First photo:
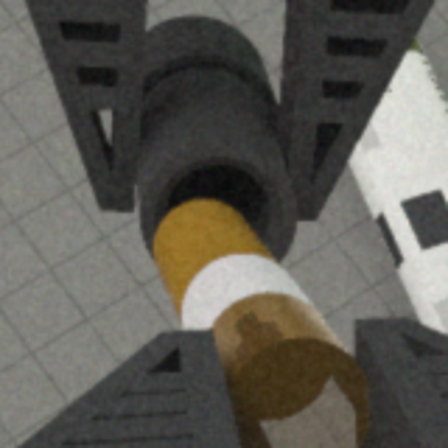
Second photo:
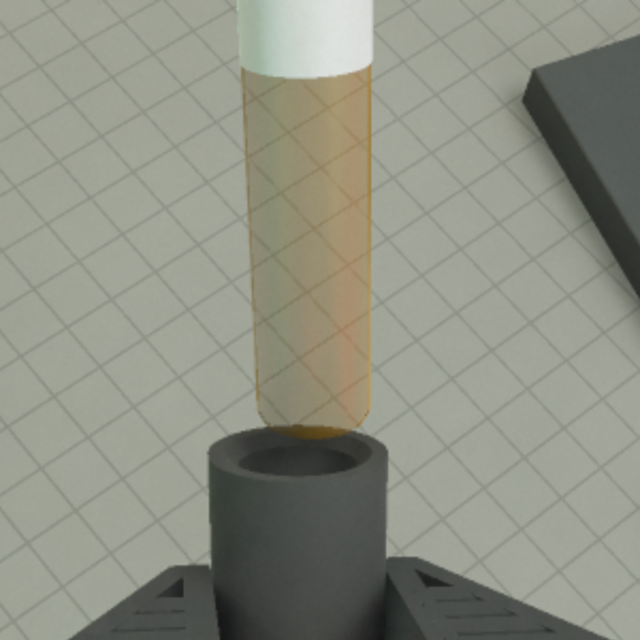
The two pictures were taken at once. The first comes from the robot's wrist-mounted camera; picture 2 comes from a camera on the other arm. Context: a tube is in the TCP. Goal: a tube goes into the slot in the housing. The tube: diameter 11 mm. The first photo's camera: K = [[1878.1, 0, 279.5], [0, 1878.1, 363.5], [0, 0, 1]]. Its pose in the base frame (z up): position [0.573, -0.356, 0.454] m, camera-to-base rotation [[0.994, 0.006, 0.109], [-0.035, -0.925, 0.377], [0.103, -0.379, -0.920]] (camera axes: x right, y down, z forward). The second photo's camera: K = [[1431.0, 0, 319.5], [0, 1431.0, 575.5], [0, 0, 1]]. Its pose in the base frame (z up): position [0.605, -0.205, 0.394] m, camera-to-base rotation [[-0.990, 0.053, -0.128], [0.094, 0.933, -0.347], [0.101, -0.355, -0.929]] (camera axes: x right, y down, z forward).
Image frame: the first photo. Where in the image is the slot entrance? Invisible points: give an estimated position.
(219,218)

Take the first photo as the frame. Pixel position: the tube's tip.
(202,248)

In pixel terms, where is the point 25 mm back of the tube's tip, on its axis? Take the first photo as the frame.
(231,295)

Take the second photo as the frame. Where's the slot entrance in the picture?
(297,451)

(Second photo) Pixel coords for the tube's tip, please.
(314,415)

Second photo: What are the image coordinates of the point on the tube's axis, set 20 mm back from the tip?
(309,214)

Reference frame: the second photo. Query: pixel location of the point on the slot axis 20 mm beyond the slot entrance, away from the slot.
(297,241)

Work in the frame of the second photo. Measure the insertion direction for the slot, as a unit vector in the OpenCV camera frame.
[0.00, 0.92, 0.40]

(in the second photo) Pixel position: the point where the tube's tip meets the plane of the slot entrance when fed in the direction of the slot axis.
(314,443)

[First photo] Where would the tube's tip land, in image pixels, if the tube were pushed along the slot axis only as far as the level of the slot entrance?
(201,239)

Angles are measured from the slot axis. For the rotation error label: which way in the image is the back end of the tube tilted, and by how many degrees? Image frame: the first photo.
Right, 5°

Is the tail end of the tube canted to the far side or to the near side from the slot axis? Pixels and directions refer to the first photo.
Near side

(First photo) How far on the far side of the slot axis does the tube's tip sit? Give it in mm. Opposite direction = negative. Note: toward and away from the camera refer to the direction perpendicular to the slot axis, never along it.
+2

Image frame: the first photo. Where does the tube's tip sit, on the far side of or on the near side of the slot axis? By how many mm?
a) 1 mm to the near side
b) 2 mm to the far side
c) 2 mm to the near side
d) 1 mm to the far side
b

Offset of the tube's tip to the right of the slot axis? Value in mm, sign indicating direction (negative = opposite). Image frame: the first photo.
-2

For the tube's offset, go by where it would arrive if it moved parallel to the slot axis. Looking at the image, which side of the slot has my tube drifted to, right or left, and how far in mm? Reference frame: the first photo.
Left, 2 mm
